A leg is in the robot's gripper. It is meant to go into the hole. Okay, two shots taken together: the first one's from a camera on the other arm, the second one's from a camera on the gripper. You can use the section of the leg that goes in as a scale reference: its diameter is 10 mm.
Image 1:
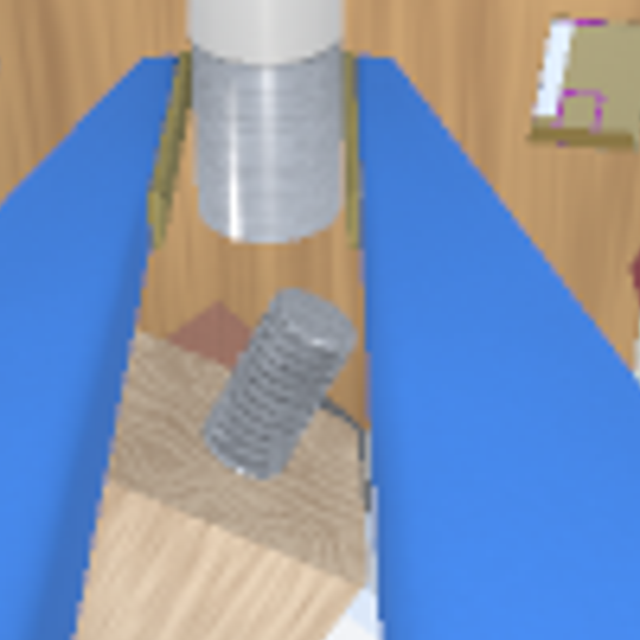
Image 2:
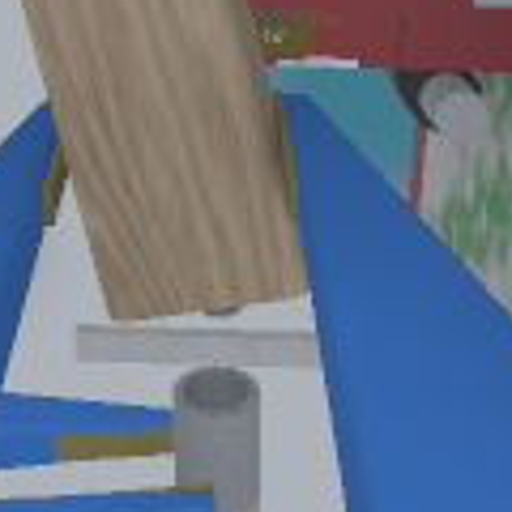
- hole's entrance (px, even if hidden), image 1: [269, 201]
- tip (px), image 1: [317, 315]
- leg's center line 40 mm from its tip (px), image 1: [150, 609]
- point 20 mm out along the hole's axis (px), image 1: [272, 364]
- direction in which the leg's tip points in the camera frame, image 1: [0.46, -0.86, -0.25]
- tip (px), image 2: [222, 293]
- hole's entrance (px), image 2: [215, 390]
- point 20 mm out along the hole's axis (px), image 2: [213, 277]
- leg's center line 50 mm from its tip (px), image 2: [160, 73]
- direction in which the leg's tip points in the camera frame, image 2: [0.17, 0.73, 0.66]
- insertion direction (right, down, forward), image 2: [0.02, 0.97, 0.25]
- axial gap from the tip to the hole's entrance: 14.8 mm
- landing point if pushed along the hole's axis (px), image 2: [224, 374]
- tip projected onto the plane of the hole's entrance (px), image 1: [316, 194]
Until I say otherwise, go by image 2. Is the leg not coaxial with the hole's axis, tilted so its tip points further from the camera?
yes
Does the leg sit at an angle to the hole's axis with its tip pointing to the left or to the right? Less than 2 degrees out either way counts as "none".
right
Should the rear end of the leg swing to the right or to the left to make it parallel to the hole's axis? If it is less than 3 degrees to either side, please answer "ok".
right
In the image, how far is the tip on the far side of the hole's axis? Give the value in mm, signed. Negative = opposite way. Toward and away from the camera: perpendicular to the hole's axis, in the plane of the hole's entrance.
4.6
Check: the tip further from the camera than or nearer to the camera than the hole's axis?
further
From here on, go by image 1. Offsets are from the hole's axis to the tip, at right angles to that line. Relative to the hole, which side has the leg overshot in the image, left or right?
Right
